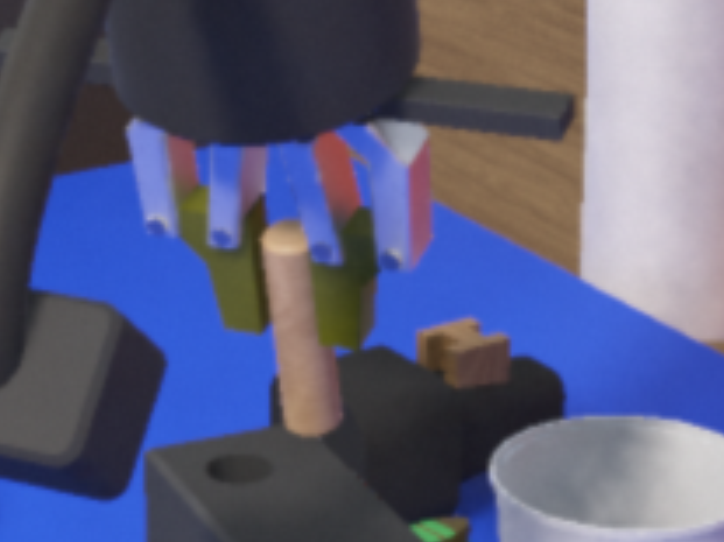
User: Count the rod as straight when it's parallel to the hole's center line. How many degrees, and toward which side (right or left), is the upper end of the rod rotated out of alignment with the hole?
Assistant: 5° to the left
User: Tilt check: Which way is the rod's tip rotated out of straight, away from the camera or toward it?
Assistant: The tip is rotated 14° away from the camera.
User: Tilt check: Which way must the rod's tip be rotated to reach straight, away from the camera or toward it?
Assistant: The tip must be rotated 14° toward the camera.
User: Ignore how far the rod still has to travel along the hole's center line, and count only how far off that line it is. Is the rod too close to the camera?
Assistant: No.
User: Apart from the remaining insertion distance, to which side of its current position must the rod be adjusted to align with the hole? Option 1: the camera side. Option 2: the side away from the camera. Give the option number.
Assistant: 1
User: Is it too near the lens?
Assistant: No
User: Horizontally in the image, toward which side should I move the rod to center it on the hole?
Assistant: The left.
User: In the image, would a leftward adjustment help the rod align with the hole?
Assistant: Yes
